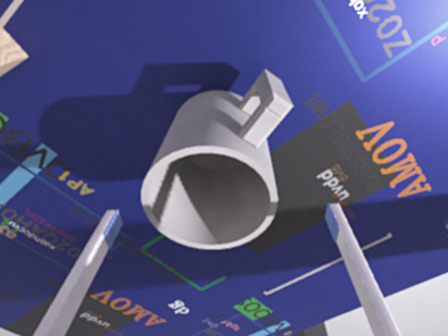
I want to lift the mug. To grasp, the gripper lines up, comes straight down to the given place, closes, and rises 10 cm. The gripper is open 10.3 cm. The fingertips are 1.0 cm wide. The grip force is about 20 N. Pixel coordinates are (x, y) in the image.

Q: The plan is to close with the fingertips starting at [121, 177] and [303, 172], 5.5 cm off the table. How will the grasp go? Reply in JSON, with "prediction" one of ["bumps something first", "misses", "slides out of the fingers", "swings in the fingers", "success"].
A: {"prediction": "success"}
